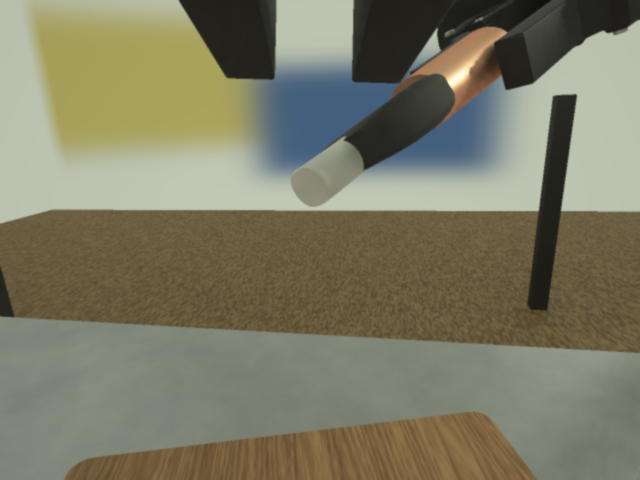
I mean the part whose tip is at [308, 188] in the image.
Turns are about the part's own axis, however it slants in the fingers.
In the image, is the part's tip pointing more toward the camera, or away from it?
Toward
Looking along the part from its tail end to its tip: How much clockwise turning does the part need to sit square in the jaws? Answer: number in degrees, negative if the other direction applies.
-15
